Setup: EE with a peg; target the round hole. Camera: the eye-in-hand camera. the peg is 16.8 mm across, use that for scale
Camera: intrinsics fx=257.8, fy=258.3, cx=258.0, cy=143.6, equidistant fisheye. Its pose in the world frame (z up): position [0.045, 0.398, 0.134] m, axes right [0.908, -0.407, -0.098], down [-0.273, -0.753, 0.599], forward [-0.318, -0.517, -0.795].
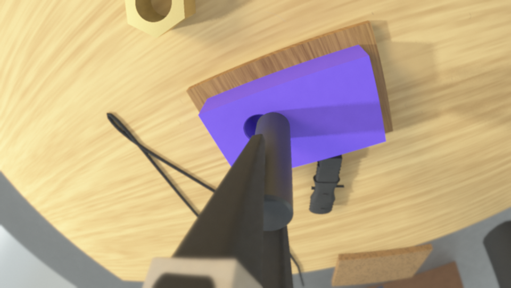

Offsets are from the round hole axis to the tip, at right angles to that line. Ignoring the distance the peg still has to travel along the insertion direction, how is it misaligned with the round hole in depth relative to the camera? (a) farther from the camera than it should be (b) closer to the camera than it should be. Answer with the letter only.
b
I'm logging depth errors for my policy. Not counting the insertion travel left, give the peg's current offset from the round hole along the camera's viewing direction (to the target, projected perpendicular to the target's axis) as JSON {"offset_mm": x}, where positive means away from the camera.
{"offset_mm": -3.3}
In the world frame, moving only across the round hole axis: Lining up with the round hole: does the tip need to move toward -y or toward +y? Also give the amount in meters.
+y, 0.0001 m
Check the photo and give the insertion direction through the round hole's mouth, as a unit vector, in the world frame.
[0.00, 0.00, -1.00]
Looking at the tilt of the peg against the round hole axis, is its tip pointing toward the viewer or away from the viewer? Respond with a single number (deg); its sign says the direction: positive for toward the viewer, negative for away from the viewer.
-6
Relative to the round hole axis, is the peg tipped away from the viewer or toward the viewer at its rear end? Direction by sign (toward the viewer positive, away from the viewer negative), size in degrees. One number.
+6
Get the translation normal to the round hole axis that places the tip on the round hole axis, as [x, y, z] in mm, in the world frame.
[-6.8, 0.1, 0.0]
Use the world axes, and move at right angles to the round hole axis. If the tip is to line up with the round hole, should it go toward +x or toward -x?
-x
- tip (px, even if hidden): (273, 126)
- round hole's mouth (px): (261, 129)
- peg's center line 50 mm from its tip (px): (268, 194)
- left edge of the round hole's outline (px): (244, 127)
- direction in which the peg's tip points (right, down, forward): [0.08, -0.52, 0.85]
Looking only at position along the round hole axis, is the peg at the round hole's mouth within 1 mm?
yes
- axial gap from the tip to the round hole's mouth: 0.0009 m
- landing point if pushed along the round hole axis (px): (273, 125)
